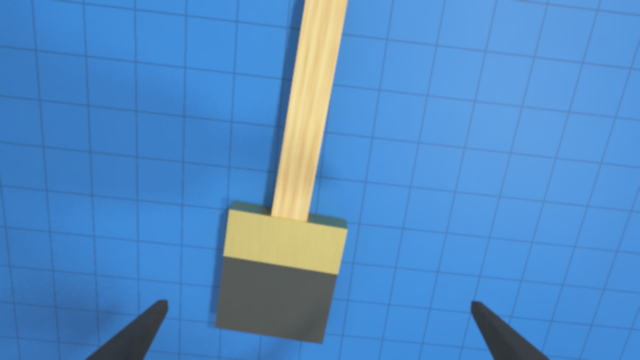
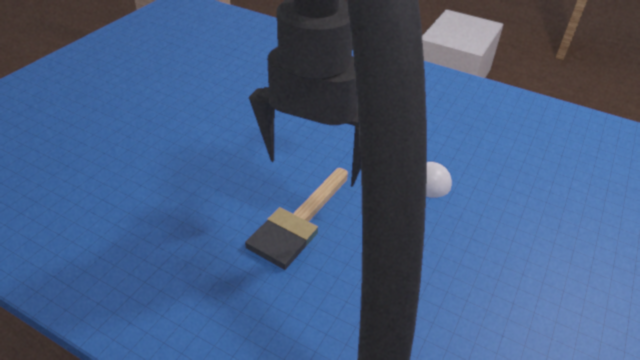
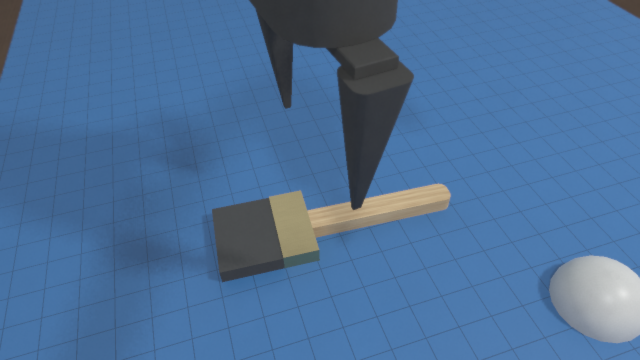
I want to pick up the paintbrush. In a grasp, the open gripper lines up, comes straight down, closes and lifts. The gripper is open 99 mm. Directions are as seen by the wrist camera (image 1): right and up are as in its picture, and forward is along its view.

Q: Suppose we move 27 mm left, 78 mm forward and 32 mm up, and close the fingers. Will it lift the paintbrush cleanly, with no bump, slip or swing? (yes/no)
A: yes

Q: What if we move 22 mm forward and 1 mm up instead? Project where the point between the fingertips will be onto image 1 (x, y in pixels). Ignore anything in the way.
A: (319, 286)
